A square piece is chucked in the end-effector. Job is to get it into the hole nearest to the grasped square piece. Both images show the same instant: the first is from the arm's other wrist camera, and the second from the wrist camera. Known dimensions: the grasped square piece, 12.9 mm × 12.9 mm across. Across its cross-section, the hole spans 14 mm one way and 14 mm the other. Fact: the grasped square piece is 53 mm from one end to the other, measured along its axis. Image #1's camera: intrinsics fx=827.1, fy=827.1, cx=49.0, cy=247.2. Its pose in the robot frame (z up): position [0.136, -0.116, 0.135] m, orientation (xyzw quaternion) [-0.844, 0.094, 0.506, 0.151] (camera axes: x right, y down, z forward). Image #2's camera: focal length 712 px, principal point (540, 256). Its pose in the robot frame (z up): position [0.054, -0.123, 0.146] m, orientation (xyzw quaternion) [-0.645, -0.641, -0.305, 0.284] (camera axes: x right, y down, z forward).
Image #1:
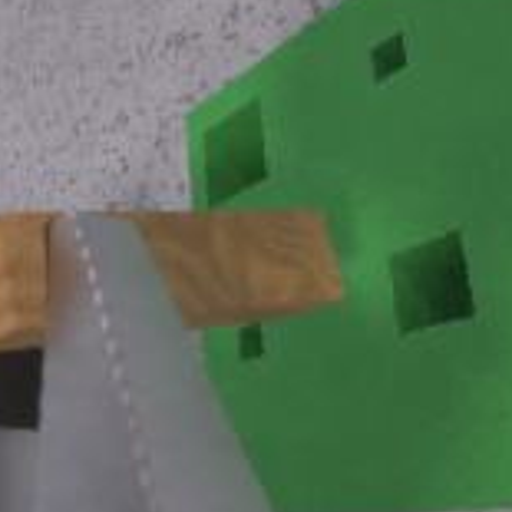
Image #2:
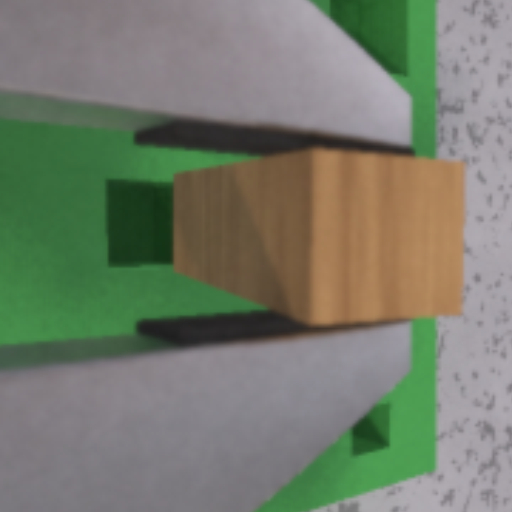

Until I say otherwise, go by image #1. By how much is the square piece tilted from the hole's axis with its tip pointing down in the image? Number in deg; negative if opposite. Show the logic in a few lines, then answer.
Tip at (299, 266)
30 mm back along its center line: (137, 276)
If it were straight, that would be at (127, 232)
The difference has a component of 40.6 px down in the image
At about 7.78 px/mm, that's 40.6 / 7.78 = 5.2 mm
Its back end leans asin(5.2 / 30) = 10° that way, so its tip points up in the image
Answer: -10

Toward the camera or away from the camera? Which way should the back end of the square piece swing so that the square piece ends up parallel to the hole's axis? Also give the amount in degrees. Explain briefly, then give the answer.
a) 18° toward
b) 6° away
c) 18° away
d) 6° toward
If it were straight, the square piece would be seen about 47° from end-on
It's seen about 41° from end-on
Its back end leans 47 - 41 = 6° toward the camera, so its tip points away from the camera
Answer: b

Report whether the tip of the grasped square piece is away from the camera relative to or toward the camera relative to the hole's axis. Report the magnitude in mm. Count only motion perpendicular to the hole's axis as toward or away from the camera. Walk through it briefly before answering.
Image #1: tip at (299, 266), hole at (427, 284)
Image #2: tip at (225, 223), hole at (155, 223)
Let g be the gap along the axis, d the offset away from image #1's camera, and s the offset downward in image #1
s ≈ 1.3 mm
In image #1 it looks 17.1 mm out along the axis: 0.63 g + 0.78 d - 0.01 s = 17.1
In image #2 it looks 0.0 mm across the axis (down is positive): -0.89 d - 0.46 s = 0.0
Solving: g = 28.0 mm, d = -0.7 mm
Answer: Toward, 0.7 mm

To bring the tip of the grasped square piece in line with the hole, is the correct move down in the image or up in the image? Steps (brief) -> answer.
Tip at (299, 266), hole at (427, 284)
Gap along the axis ≈ 28.0 mm
Pushed straight in, it lands at (430, 292)
Its miss has a component of 8.2 px down in the image
Scale that way ≈ 6.2 px/mm
Offset = 8.2 / 6.2 = 1.3 mm
Answer: Up

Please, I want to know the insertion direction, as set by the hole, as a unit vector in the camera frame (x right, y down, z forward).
[0.88, 0.16, 0.44]

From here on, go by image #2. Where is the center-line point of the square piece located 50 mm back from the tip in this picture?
(379, 236)

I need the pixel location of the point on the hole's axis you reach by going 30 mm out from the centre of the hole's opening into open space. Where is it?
(243, 222)

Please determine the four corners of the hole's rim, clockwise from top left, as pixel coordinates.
(107, 178), (198, 183), (198, 265), (108, 267)

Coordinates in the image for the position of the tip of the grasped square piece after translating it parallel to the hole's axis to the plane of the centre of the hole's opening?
(145, 224)
